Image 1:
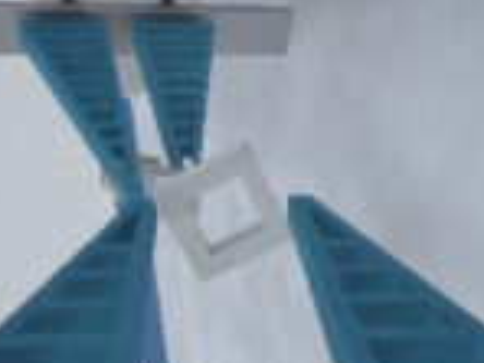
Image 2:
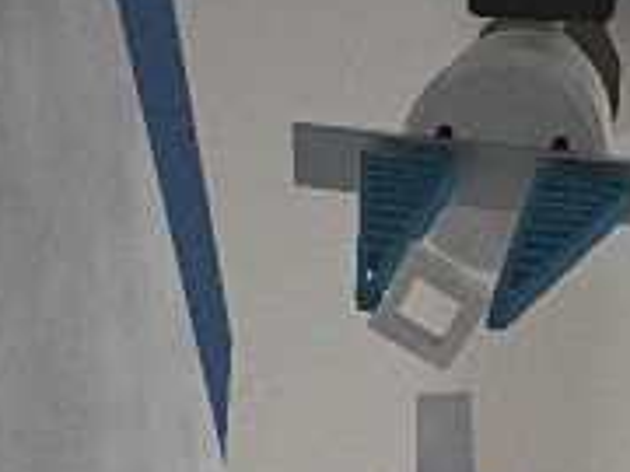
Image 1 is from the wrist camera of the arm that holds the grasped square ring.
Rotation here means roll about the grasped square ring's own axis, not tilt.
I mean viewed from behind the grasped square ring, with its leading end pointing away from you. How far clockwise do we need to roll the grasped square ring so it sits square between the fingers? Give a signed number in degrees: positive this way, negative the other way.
26
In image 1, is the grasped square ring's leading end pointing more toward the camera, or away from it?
away
